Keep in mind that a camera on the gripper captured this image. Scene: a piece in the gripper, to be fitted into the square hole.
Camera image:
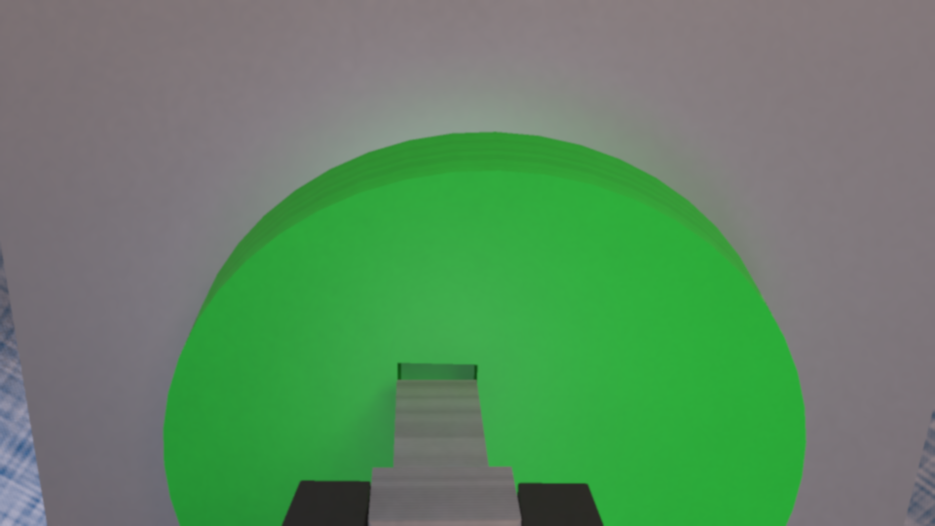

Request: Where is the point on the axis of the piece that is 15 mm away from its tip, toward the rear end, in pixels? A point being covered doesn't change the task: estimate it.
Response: [438, 466]
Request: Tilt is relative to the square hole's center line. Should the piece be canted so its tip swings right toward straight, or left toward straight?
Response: Right
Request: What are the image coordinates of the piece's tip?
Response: [436, 416]
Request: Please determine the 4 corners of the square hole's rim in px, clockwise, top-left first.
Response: [397, 362], [477, 364], [475, 431], [397, 430]
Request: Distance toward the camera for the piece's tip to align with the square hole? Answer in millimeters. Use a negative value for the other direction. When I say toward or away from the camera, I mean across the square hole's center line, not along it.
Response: 0
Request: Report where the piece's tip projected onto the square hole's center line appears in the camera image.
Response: [436, 416]
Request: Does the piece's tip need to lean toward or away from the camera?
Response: It needs to lean toward the camera.
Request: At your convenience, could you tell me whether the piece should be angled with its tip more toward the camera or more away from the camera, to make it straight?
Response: Toward
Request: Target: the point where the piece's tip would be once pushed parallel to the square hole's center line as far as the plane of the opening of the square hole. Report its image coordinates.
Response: [436, 398]
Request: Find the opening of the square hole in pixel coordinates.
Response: [436, 397]
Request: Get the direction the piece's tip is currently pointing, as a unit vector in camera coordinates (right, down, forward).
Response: [-0.05, -0.29, 0.96]
